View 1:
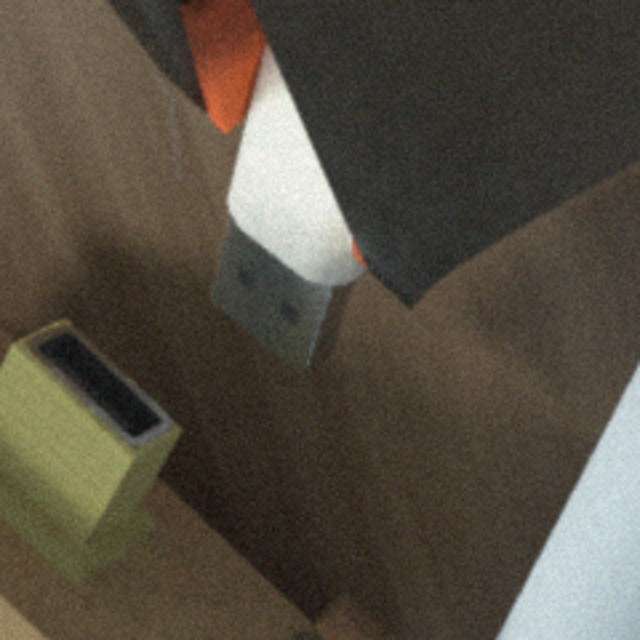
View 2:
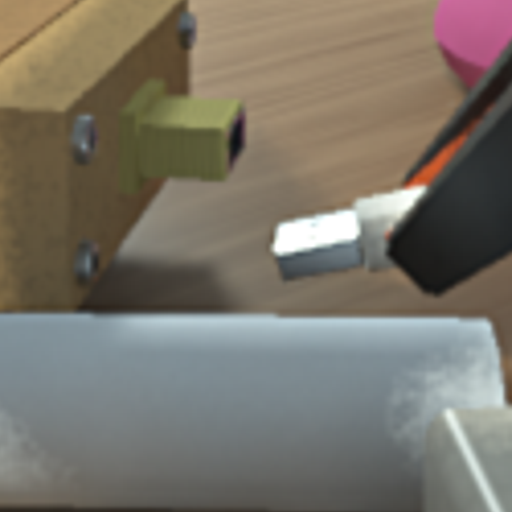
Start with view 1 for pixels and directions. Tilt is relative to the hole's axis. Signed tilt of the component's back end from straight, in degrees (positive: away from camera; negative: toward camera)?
-11.2°
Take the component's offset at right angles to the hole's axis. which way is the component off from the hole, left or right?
right
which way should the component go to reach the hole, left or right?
left
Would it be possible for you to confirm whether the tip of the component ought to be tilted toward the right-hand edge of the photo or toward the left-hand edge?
It ought to be tilted toward the left-hand edge.
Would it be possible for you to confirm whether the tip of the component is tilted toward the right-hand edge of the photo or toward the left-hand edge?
It is tilted toward the right-hand edge.
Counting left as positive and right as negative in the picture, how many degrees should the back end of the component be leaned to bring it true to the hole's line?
-11.1°
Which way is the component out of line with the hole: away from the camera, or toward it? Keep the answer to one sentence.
It is out of line away from the camera.
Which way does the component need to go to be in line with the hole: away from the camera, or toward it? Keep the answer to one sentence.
It needs to go toward the camera.
